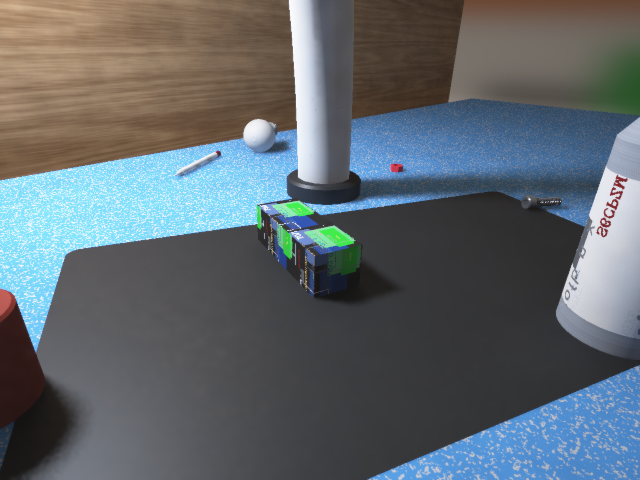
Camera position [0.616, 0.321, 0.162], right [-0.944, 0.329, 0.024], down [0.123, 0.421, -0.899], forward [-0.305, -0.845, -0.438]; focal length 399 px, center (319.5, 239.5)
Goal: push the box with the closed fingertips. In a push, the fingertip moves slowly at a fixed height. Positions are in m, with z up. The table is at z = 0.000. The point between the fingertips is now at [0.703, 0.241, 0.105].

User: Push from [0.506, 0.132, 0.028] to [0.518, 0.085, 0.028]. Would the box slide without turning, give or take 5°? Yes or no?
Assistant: Yes
